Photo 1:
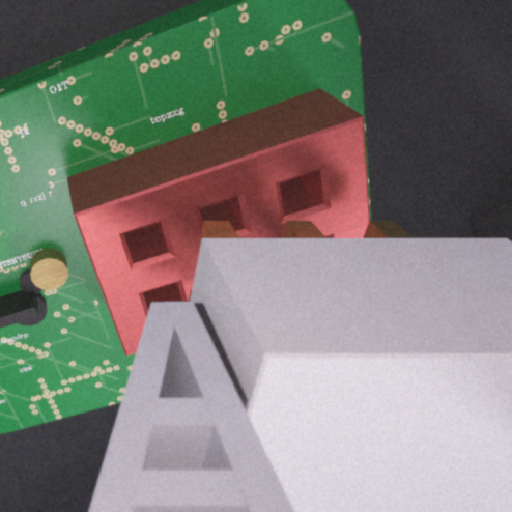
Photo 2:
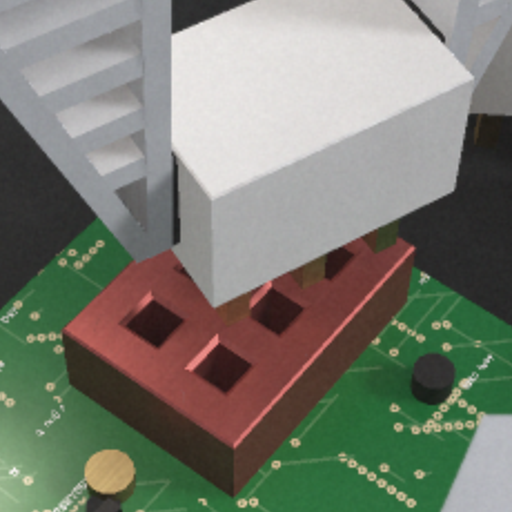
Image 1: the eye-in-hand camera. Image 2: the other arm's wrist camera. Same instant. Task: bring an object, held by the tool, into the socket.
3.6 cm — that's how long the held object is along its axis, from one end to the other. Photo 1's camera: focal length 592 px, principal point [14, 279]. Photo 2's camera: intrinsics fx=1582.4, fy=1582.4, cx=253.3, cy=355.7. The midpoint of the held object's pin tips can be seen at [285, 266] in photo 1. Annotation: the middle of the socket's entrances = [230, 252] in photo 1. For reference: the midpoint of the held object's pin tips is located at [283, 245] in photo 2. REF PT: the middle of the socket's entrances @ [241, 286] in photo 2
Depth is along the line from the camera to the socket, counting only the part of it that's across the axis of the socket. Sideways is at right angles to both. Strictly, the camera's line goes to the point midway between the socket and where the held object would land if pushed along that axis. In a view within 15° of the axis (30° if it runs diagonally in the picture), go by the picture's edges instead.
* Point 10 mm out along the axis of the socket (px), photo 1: [251, 287]
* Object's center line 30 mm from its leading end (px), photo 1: [389, 409]
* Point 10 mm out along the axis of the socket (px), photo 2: [242, 244]
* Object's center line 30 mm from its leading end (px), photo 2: [289, 100]
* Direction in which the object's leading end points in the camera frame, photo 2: [-0.01, 0.55, 0.84]
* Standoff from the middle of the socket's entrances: 5 mm
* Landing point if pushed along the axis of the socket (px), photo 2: [282, 265]
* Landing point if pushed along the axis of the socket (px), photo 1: [274, 251]

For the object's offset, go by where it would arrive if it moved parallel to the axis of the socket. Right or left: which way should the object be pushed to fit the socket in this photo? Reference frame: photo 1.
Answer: It should be pushed to the left.

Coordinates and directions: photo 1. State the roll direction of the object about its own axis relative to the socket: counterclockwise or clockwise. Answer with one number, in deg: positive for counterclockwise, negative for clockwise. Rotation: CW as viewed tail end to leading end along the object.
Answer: -21.1

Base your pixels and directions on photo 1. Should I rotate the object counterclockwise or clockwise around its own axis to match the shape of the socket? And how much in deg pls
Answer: Counterclockwise, 21.1°

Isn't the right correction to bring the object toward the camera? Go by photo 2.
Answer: Yes

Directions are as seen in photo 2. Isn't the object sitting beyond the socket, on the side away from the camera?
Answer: Yes

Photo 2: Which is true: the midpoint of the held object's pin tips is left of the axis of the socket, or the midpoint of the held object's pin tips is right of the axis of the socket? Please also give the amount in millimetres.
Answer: Right, 6 mm

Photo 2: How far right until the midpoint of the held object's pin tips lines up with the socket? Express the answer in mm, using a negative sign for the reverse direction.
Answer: -6
